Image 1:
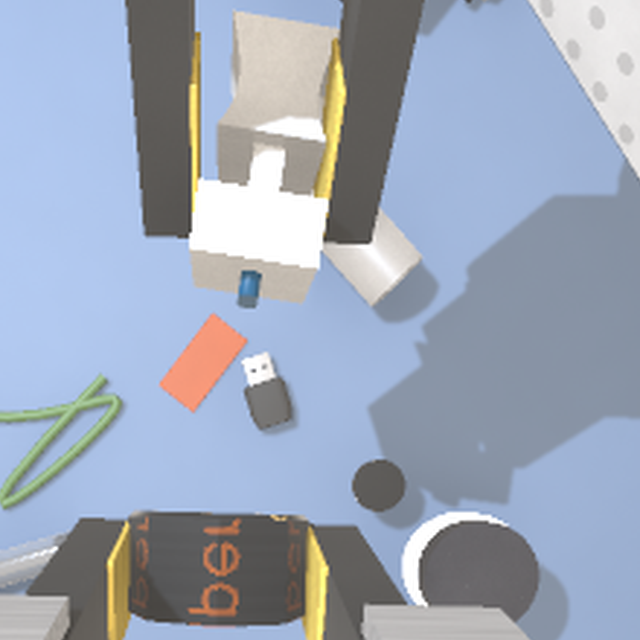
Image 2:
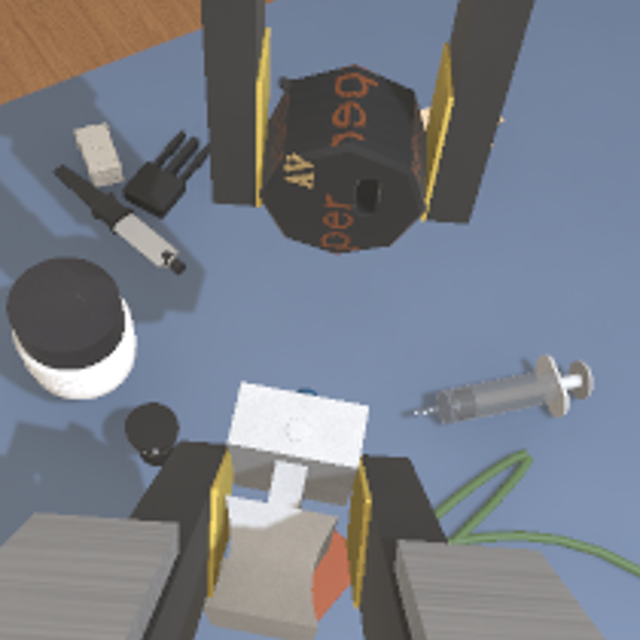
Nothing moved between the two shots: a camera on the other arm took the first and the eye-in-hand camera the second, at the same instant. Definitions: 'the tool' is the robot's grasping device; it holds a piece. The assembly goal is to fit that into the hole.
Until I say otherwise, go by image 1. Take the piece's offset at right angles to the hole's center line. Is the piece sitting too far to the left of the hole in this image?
No
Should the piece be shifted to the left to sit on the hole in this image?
Yes
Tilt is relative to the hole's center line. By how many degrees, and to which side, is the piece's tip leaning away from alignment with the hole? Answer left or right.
7 degrees, left
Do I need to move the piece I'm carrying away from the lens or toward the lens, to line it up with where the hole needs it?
I need to move it toward the lens.
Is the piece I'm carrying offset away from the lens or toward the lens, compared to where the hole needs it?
It's offset away from the lens.
